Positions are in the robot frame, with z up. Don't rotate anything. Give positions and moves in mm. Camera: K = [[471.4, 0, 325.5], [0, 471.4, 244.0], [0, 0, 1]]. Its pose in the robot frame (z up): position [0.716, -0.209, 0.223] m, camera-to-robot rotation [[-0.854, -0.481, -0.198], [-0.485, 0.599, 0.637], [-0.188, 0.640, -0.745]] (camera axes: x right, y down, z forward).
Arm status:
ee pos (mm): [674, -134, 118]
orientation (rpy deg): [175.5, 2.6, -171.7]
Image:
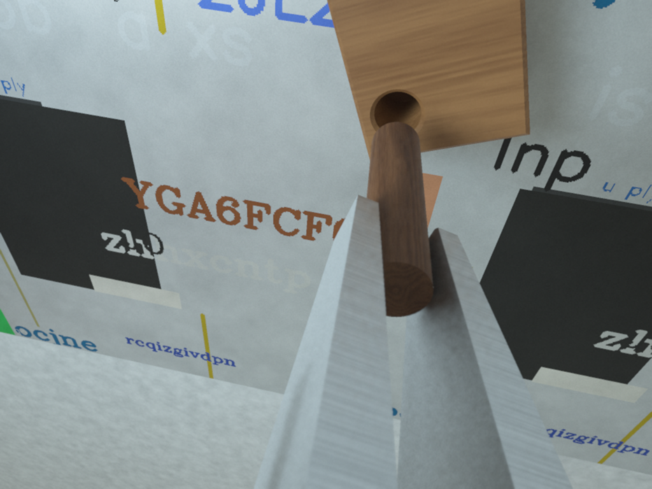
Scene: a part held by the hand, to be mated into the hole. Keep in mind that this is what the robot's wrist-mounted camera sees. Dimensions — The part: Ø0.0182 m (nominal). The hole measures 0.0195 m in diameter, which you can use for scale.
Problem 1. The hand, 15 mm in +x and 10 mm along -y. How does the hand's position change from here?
[15, -10, 0]
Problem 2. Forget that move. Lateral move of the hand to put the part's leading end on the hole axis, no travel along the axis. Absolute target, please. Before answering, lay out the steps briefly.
Now at [674, -134, 118]
Move by [2, -1, 0]
x: 674 + 2 = 676
y: -134 - 1 = -135
z: 118 + 0 = 118
Answer: [676, -135, 118]
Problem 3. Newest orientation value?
[175.5, 2.6, -171.7]
